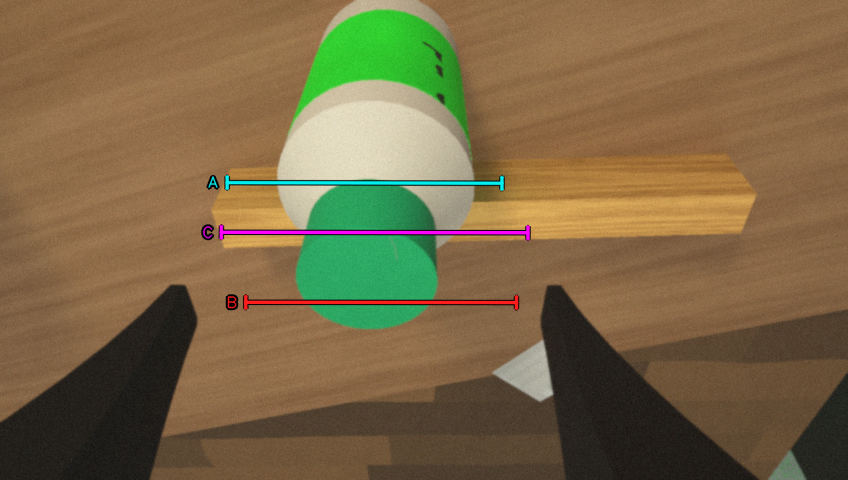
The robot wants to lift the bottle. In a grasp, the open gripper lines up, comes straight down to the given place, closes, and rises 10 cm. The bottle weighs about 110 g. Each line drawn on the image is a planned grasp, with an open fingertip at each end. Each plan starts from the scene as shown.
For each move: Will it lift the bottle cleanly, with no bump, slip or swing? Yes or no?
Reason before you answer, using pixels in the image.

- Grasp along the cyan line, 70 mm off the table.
Open fingertips: (227, 182) and (501, 183)
Way in: clear.
The fingers overlap it by 35 mm from their tips.
Width at the pads: 46 mm
Once gripped, the pads press on it head-on.
Weight: about 110 g
Center of mass: (382, 132), 0 mm horizontally from the middle of where it's gripped
The pads can hold that.
Answer: Yes

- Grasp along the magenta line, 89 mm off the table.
Open fingertips: (221, 232) and (527, 232)
Way in: clear.
The fingers overlap it by 15 mm from their tips.
Width at the pads: 27 mm
Once gripped, the pads press on it head-on.
Weight: about 110 g
Center of mass: (382, 132), 1 mm horizontally from the middle of where it's gripped
The pads can hold that.
Answer: Yes
